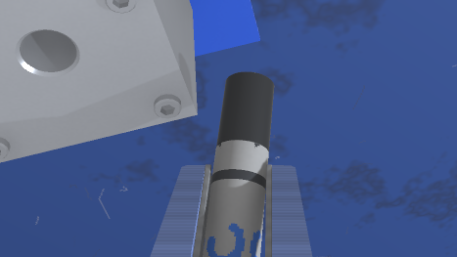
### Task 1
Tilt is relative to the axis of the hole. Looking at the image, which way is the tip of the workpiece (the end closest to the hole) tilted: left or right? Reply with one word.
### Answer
right
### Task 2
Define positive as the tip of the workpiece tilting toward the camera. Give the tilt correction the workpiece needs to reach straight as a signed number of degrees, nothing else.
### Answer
-20.1
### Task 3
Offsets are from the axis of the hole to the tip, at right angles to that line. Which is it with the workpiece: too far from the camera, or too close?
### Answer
Too far from the camera, 2 mm.
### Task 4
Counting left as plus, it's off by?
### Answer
-42 mm
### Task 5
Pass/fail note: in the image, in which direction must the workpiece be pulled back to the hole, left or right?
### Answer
Left
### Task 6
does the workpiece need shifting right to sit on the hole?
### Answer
no
